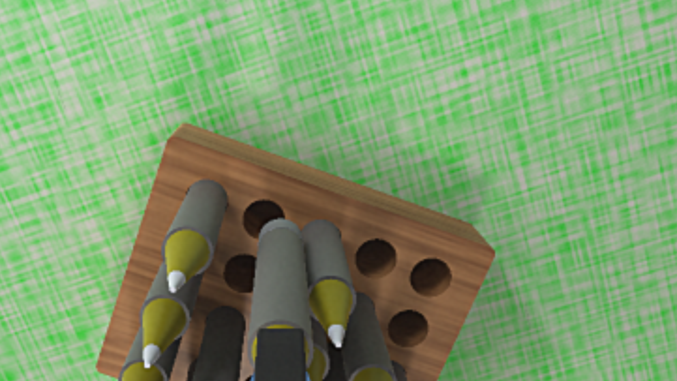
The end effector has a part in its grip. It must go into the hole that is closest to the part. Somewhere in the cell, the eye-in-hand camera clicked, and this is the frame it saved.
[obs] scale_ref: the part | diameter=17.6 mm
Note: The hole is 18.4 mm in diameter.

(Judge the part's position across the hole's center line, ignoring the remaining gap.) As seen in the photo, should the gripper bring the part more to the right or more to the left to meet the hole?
It should bring it more to the left.
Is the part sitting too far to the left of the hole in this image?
No
